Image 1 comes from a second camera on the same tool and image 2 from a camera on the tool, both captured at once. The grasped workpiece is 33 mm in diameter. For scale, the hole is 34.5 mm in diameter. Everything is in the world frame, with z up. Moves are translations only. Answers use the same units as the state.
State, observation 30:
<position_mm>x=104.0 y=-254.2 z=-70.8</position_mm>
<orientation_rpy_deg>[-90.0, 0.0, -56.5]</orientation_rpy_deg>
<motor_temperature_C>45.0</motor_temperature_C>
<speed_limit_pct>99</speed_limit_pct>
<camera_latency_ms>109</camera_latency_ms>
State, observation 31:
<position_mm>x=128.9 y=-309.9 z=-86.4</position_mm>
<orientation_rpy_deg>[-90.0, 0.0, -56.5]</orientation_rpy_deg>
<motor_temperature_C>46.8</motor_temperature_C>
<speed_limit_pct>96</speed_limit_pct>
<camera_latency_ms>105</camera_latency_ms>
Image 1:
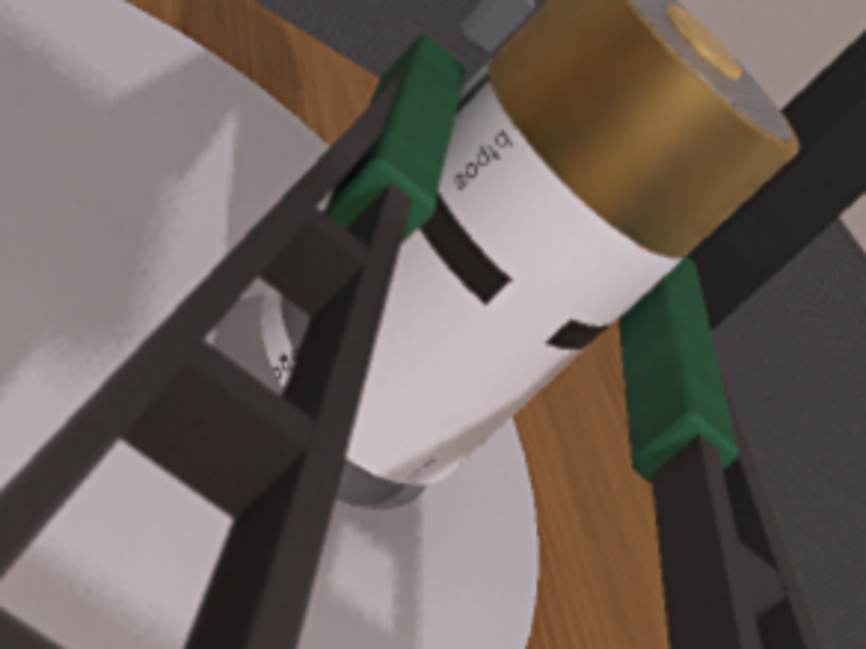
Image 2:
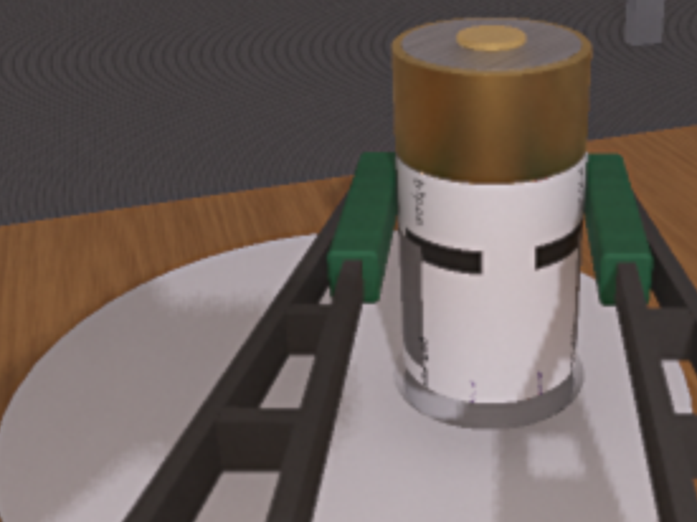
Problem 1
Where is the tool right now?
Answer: x=128.9 y=-309.9 z=-86.4

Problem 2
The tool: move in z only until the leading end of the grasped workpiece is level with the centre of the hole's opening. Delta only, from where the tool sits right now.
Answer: x=0.0 y=0.0 z=-9.2

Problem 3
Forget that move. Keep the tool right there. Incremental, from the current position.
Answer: x=0.0 y=0.0 z=0.0
